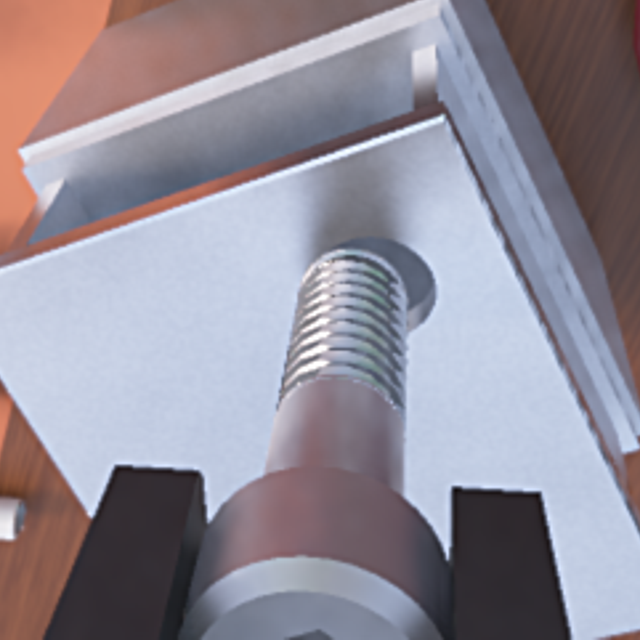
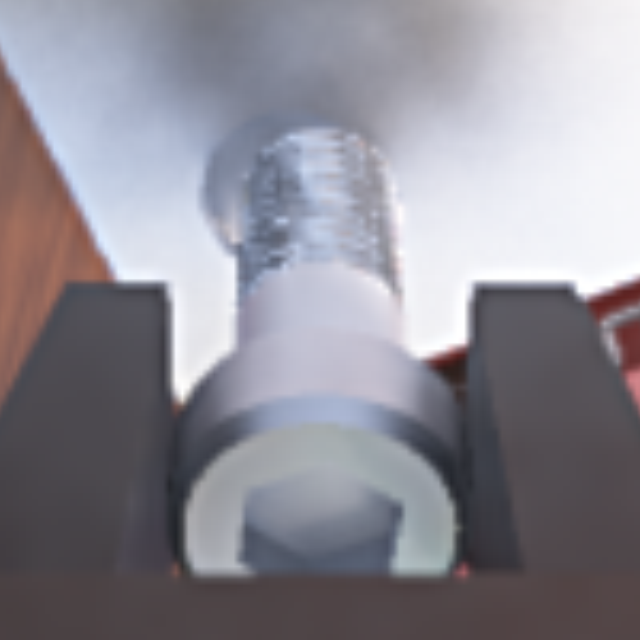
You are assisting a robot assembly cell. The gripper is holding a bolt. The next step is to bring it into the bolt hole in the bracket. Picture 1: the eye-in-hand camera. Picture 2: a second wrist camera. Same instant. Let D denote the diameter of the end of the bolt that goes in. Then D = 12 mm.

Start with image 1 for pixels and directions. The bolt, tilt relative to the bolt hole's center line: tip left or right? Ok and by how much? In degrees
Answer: Right, 1°
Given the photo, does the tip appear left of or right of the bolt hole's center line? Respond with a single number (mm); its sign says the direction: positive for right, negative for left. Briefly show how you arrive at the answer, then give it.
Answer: Tip at (353, 296), bolt hole at (374, 289)
Gap along the axis ≈ 0.8 mm
Pushed straight in, it lands at (353, 290)
Its miss has a component of 20.4 px left
Scale that way ≈ 9.27 px/mm
Offset = 20.4 / 9.27 = 2.2 mm
=> -2.2
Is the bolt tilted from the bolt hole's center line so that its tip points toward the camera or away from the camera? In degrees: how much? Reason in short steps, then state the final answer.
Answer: If it were straight, the bolt would be seen about 42° from end-on
It's seen about 35° from end-on
Its tail end leans 42 - 35 = 7° toward the camera, so its tip points away from the camera
=> Away, 7°
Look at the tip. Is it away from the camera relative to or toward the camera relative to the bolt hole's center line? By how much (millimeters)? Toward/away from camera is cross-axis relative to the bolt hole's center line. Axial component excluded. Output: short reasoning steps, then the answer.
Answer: Image 1: tip at (353, 296), bolt hole at (374, 289)
Image 2: tip at (320, 196), bolt hole at (290, 196)
Let g be the gap along the axis, d the offset away from image 1's camera, and s the offset to the right in image 1
s ≈ -2.2 mm
In image 1 it looks 0.9 mm out along the axis: 0.67 g + 0.74 d + 0.01 s = 0.9
In image 2 it looks 0.0 mm out along the axis: 0.38 g - 0.92 d - 0.04 s = 0.0
Solving: g = 0.9 mm, d = 0.5 mm
=> Away, 0.5 mm
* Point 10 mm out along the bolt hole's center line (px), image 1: (370, 364)
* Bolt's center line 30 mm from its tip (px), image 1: (327, 549)
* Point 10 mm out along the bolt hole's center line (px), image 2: (288, 249)
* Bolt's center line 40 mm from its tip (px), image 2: (320, 527)
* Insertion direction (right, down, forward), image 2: [0.00, -0.45, 0.89]
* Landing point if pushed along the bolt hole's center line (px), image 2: (320, 192)
